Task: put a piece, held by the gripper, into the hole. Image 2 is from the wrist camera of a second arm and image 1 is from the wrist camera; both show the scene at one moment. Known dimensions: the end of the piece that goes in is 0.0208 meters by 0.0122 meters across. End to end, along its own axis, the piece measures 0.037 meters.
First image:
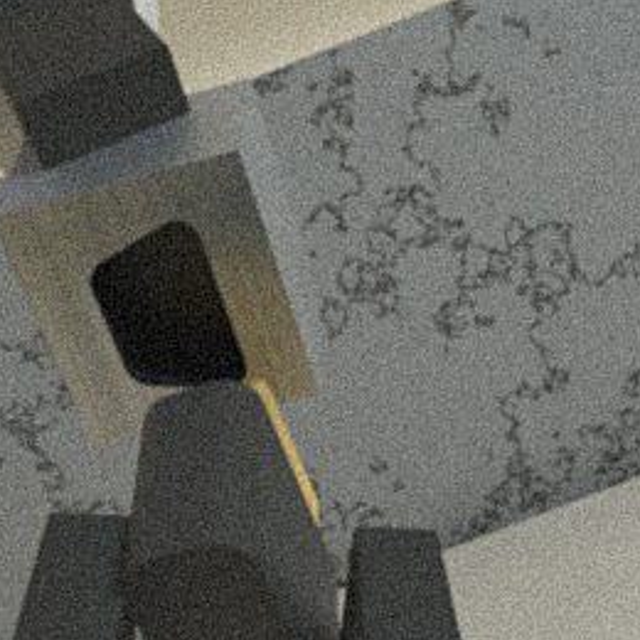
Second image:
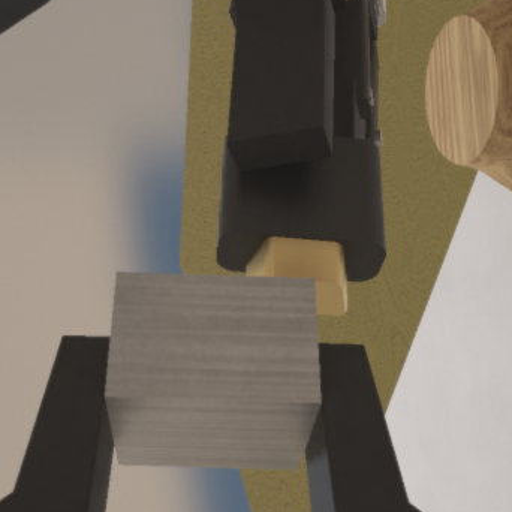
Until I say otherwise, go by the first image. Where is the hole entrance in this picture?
[165, 316]

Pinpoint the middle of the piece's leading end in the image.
[245, 454]

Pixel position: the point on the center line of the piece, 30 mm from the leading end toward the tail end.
[239, 627]

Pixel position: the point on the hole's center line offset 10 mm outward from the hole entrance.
[157, 359]

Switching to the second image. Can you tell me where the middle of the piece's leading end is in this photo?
[300, 296]

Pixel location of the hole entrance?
[218, 320]

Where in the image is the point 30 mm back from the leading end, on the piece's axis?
[300, 179]

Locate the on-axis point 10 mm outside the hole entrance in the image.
[219, 275]

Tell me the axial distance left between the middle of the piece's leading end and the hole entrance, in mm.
9.2 mm

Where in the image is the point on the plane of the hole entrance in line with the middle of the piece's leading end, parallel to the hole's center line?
[301, 337]

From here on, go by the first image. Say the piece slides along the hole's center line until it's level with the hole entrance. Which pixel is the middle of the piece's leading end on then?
[249, 413]

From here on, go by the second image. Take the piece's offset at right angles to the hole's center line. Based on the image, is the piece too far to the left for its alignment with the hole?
No

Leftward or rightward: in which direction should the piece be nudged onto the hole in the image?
Leftward

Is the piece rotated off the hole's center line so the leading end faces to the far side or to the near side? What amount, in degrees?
Near side, 1 degree

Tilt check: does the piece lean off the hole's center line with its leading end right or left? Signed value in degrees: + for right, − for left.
-2

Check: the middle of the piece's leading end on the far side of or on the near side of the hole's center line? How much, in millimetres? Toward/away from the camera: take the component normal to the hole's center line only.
Far side, 6.9 mm

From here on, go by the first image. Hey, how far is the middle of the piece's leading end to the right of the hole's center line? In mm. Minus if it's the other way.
11.8
